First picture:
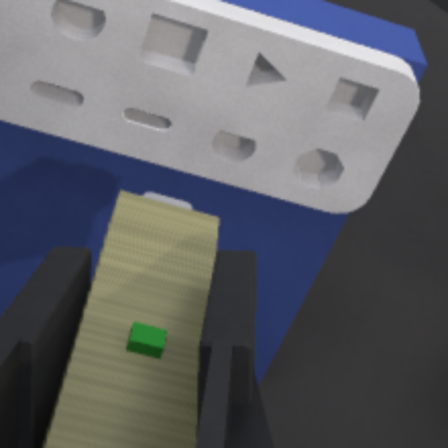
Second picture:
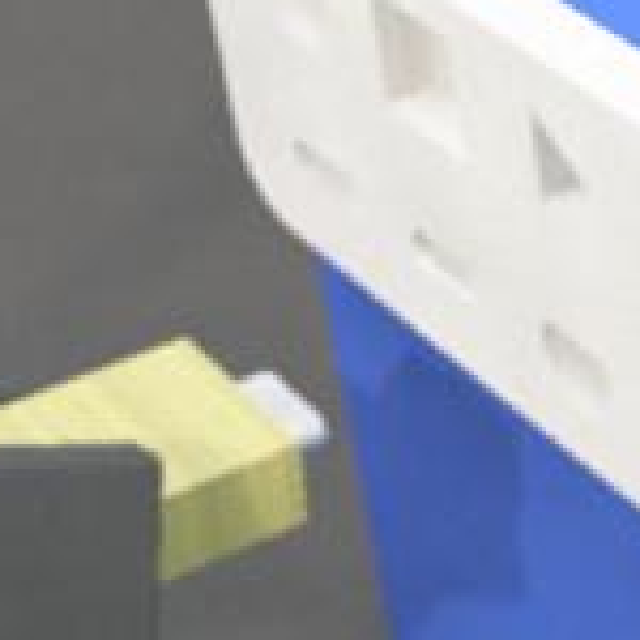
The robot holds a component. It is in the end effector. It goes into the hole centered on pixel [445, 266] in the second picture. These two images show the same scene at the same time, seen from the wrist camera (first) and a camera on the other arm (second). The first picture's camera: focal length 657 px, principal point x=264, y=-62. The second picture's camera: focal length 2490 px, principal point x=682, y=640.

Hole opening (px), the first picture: x=147, y=119
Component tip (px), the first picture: x=167, y=203
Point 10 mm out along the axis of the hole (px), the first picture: x=140, y=144
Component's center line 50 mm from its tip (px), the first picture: x=128, y=412
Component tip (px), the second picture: x=295, y=407
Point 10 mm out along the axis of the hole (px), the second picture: x=371, y=302
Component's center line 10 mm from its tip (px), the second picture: x=213, y=441
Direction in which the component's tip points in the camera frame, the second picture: [0.79, -0.39, 0.48]
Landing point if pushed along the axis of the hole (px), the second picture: x=495, y=307
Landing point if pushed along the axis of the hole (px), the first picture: x=181, y=130

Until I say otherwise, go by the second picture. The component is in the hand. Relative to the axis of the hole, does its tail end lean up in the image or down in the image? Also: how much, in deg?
Up, 4.3°

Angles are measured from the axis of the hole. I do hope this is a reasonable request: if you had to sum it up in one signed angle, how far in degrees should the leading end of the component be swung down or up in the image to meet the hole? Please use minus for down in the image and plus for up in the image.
+4.3°

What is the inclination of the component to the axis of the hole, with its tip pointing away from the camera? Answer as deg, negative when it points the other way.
+3.3

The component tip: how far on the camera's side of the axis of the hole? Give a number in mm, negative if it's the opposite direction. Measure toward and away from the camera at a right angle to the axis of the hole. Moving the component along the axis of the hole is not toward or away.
+7.4

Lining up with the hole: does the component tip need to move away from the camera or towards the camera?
Away

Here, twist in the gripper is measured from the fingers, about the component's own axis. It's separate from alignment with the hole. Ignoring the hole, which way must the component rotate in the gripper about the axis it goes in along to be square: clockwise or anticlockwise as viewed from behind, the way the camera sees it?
anticlockwise

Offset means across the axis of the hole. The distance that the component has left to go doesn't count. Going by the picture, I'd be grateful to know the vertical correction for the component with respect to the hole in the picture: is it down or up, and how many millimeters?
Up, 6.5 mm

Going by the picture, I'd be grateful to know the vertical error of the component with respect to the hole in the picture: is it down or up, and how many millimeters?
Down, 6.5 mm
